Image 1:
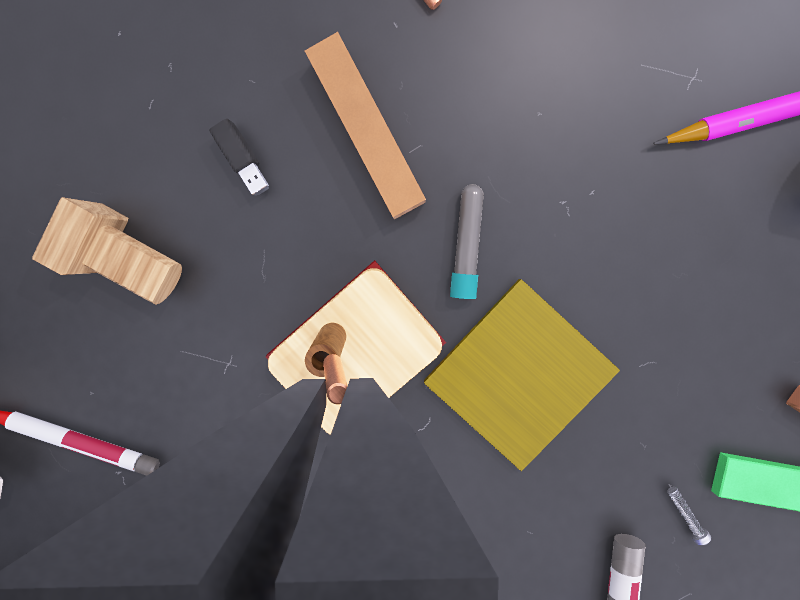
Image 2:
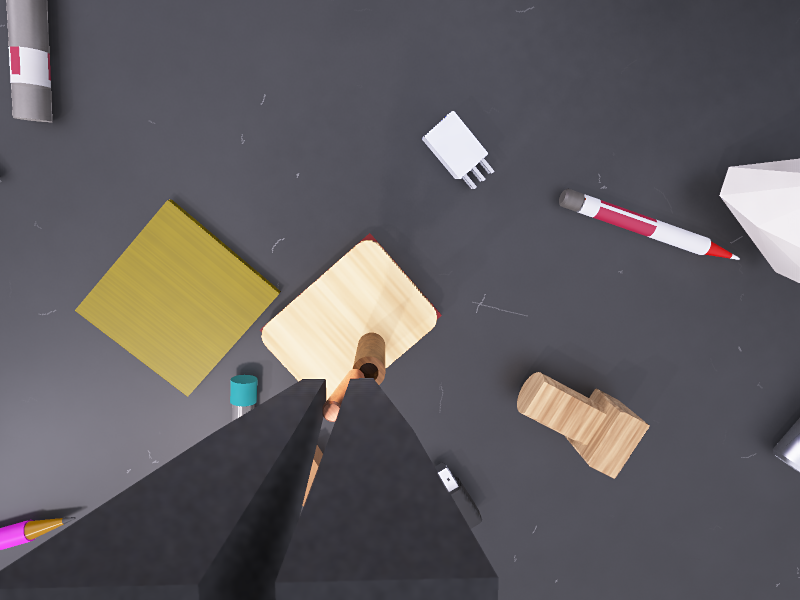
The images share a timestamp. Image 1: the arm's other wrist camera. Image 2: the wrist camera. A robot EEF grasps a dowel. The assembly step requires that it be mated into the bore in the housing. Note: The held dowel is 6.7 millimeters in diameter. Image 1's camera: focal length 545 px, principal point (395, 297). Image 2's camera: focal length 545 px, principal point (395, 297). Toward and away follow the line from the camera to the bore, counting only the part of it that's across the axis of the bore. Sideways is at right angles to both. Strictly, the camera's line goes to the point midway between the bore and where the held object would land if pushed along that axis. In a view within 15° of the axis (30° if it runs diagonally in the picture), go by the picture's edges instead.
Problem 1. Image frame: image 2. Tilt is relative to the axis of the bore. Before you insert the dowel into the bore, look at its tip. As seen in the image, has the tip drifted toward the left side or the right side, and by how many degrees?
The right side, 8 degrees

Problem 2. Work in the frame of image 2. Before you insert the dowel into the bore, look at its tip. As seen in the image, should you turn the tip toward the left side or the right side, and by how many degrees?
The left side, 8 degrees

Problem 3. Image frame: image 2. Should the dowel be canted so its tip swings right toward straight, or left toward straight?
Left

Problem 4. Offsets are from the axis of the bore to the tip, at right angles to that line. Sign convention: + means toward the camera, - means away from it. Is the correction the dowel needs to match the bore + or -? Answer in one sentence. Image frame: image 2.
The correction is +.

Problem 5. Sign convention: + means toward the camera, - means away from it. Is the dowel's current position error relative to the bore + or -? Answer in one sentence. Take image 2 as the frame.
The error is -.

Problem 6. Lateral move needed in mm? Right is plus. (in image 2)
4 mm

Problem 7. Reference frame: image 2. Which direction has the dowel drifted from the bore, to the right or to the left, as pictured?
It has drifted to the left.
